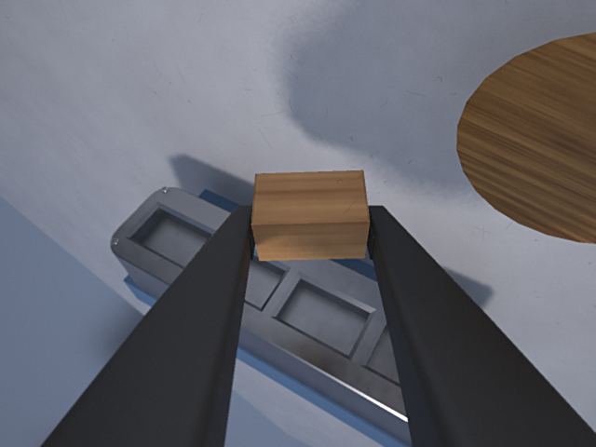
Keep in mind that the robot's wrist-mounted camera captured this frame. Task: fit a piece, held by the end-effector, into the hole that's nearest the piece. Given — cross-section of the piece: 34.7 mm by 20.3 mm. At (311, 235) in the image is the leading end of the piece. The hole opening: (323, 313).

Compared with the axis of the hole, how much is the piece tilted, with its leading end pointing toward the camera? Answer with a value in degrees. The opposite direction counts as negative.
1
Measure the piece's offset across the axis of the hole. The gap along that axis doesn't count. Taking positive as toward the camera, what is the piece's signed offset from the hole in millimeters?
-2 mm
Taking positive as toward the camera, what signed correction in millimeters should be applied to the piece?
+2 mm
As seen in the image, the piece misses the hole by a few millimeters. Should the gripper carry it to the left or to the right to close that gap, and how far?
To the right, 5 mm
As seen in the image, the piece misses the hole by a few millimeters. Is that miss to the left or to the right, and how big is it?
To the left, 5 mm
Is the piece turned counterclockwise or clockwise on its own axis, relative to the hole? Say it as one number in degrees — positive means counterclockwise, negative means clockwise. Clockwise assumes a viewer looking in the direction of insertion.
30
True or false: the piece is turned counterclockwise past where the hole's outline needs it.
True
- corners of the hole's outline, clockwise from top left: (300, 276), (370, 311), (348, 354), (275, 314)
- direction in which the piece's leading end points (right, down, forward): [0.05, 0.59, 0.80]
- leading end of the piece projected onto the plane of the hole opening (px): (313, 308)
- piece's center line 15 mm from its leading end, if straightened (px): (310, 209)
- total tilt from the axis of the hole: 1°
